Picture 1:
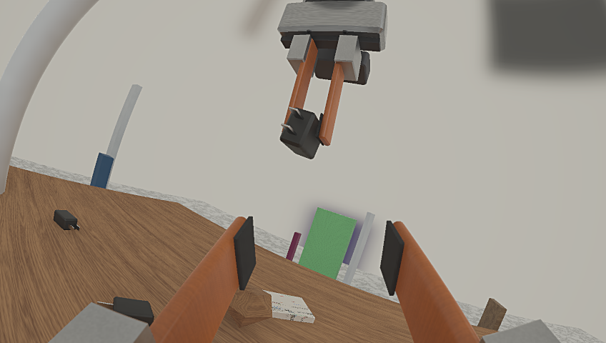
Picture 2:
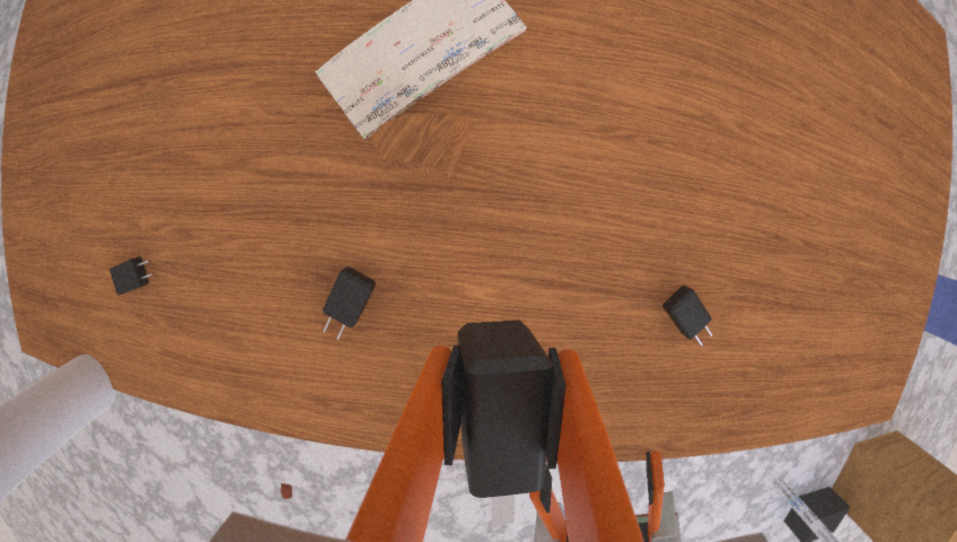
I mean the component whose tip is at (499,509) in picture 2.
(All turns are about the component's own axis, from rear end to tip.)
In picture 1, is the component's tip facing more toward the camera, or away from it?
toward
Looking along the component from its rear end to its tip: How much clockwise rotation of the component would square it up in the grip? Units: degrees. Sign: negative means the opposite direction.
10.8
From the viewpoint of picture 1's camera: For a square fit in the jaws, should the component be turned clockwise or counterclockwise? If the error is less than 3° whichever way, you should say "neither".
counterclockwise
